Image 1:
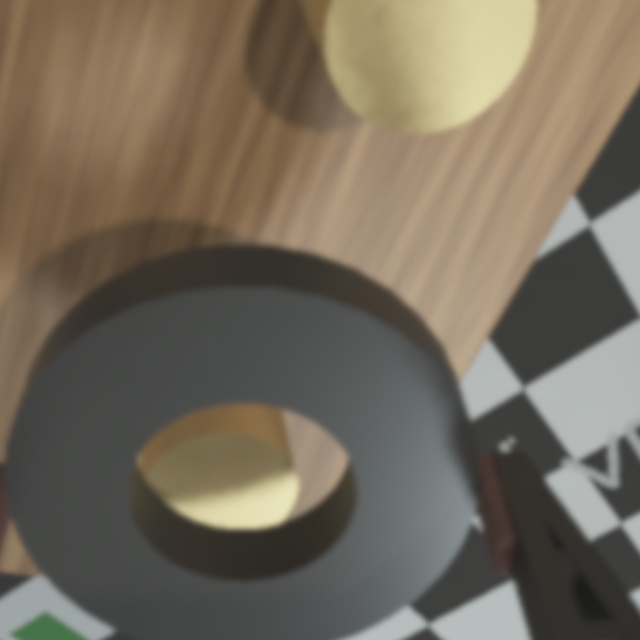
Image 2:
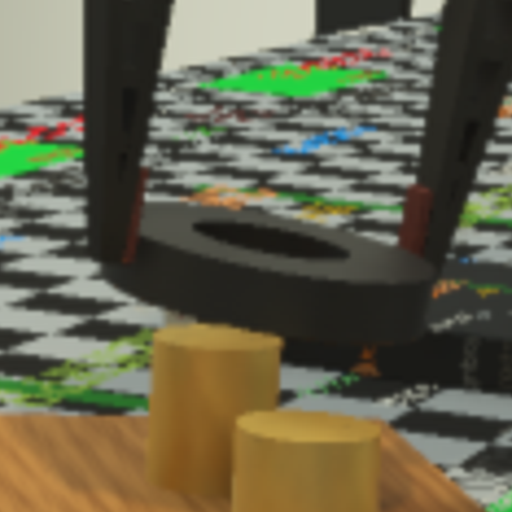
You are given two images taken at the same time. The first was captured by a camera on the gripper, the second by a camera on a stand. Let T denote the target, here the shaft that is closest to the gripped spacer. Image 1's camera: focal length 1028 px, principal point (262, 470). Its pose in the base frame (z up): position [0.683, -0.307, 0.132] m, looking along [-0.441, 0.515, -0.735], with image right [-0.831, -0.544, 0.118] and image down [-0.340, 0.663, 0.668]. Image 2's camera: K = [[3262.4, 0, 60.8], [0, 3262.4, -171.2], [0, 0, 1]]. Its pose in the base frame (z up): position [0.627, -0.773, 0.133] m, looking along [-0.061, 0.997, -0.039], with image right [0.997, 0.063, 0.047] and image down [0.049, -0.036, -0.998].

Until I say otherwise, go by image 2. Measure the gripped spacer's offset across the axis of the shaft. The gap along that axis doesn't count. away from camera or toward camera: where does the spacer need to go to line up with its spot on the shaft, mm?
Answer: away from camera, 14.8 mm

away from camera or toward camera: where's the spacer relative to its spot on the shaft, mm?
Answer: toward camera, 14.8 mm

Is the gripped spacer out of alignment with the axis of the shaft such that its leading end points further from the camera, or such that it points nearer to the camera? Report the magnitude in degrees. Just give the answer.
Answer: 0°

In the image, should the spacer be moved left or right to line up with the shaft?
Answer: Left

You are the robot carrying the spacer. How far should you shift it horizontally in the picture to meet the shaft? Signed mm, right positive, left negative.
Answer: -6.9 mm
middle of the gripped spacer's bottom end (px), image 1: (242, 446)
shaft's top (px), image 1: (220, 492)
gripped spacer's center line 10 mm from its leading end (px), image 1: (243, 498)
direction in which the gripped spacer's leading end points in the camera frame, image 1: [-0.02, -0.61, 0.79]
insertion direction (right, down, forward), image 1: [-0.12, -0.67, 0.74]
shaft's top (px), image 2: (217, 337)
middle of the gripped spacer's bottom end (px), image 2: (260, 300)
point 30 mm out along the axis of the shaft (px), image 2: (225, 159)
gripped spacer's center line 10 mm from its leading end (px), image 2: (271, 240)
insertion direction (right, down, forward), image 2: [-0.05, 1.00, 0.04]
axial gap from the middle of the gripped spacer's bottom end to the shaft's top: 9.3 mm
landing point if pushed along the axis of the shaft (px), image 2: (258, 357)
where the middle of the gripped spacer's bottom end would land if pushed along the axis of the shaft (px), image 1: (235, 399)

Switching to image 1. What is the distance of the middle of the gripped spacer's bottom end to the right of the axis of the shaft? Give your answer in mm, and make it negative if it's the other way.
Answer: 3.7

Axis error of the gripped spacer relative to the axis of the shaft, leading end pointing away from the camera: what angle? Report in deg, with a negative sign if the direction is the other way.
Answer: 5
